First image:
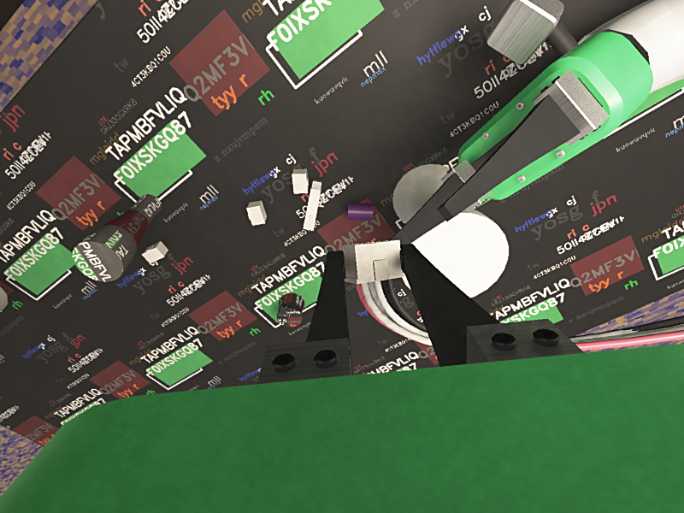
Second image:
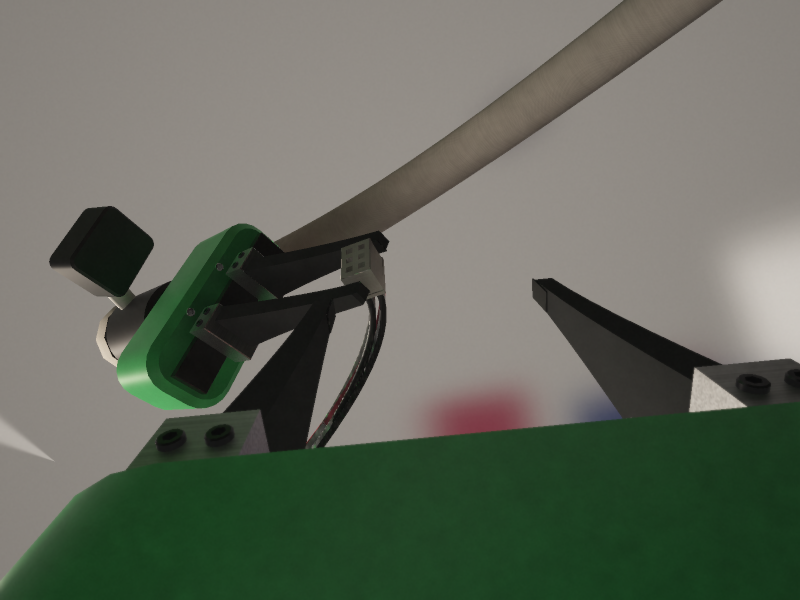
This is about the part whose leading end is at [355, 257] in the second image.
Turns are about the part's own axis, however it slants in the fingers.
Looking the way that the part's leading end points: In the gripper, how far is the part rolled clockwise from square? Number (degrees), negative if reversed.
21
